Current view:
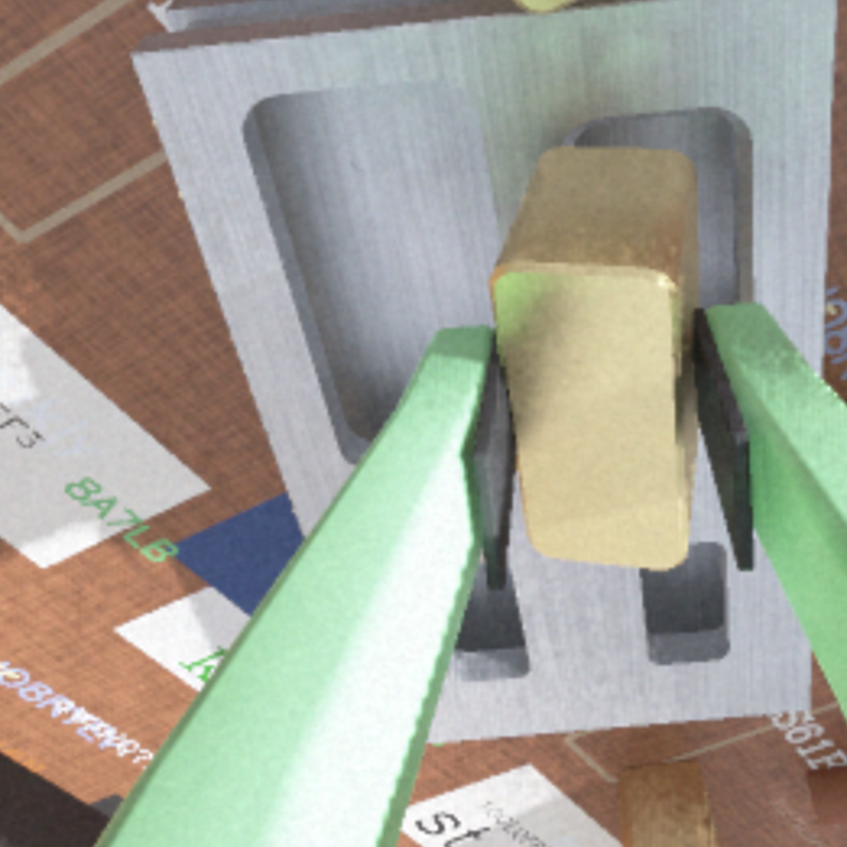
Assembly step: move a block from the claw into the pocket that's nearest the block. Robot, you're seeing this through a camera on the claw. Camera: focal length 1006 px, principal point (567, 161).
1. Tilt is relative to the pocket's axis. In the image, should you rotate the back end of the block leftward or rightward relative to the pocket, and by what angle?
Rightward, 12.3°

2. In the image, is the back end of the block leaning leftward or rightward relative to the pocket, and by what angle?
Leftward, 12.3°

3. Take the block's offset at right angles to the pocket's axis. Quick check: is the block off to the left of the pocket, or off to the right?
It's off to the left.

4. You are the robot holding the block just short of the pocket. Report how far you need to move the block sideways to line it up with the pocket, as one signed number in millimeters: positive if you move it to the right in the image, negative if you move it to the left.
+6.6 mm
